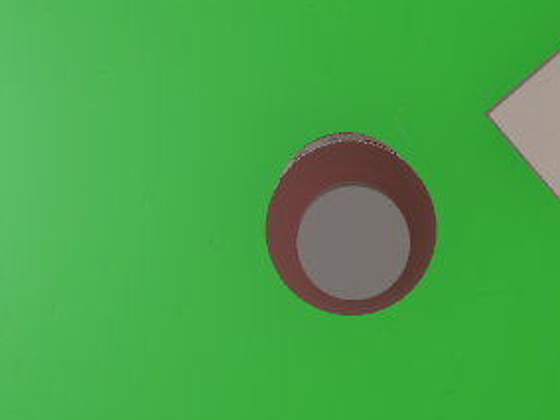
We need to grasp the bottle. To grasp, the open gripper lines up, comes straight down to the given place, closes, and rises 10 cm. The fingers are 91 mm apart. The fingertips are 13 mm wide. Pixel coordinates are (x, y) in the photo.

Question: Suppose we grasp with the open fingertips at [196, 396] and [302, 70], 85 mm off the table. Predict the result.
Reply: A finger catches its edge, and pushes it aside.
